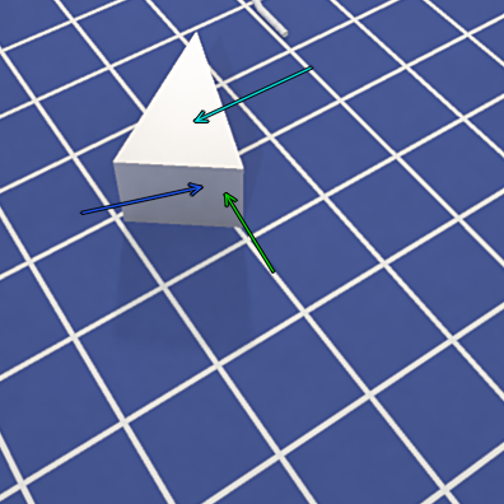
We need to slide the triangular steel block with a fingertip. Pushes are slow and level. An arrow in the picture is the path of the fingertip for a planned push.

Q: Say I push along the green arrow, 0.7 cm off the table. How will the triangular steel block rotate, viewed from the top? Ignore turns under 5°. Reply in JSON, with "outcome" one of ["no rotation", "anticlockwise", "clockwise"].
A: {"outcome": "anticlockwise"}
